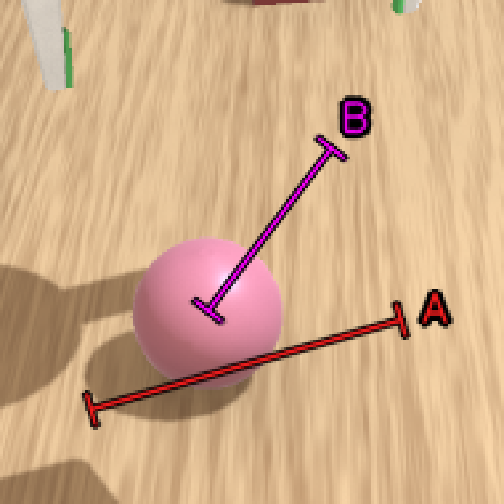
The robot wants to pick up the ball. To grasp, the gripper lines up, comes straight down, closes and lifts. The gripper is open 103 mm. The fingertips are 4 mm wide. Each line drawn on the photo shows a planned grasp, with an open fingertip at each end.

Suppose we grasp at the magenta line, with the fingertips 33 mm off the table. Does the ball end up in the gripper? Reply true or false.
false
